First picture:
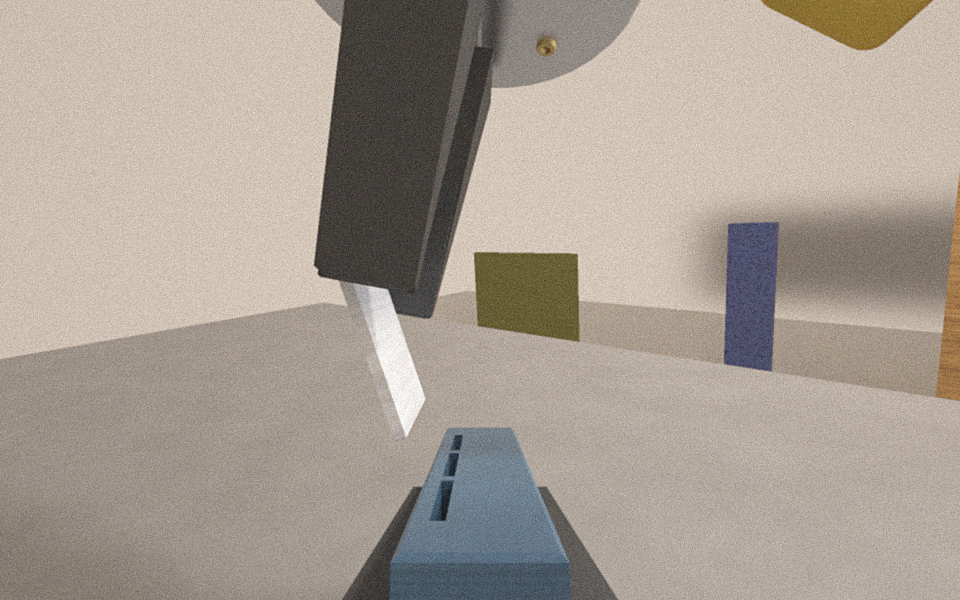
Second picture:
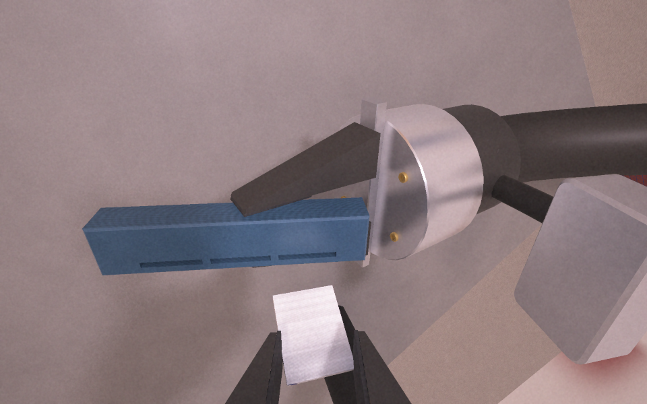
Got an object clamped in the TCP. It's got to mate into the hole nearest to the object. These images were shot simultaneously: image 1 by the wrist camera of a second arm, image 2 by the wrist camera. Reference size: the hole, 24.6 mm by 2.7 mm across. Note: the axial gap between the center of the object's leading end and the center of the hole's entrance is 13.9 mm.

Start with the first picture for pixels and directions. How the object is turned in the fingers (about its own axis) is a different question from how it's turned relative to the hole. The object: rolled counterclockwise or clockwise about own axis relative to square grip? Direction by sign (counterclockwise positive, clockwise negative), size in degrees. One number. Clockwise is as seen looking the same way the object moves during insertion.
-6

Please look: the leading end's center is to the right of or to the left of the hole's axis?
Left

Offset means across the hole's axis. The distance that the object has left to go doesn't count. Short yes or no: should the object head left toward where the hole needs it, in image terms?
No

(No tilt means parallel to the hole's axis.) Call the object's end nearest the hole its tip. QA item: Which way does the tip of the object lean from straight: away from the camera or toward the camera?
The tip leans 7° away from the camera.

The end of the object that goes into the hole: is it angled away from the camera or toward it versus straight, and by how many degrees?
Away from the camera, 7°

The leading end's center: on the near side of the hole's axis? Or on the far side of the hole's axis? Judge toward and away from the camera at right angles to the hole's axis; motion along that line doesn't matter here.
Far side

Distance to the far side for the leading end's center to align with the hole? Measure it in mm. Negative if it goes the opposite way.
-3.5
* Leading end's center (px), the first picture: [412, 418]
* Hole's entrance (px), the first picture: [443, 498]
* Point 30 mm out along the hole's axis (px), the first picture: [444, 332]
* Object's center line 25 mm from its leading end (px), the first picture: [369, 293]
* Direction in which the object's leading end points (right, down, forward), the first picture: [0.32, 0.95, 0.05]
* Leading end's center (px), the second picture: [302, 291]
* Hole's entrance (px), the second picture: [307, 255]
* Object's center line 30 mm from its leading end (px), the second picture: [320, 370]
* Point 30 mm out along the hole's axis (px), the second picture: [313, 311]
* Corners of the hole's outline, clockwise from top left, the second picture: [278, 255], [336, 251], [336, 256], [278, 260]
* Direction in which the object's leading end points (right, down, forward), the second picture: [-0.24, -0.74, 0.63]
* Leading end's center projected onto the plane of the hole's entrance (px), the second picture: [301, 267]
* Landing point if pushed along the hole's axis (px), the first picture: [411, 493]

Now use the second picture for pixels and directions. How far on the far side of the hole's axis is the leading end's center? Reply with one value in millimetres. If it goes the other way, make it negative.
+6.1

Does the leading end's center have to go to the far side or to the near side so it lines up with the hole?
Near side

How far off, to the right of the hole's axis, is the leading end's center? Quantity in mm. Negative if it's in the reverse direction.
-3.1

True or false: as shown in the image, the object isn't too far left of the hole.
False
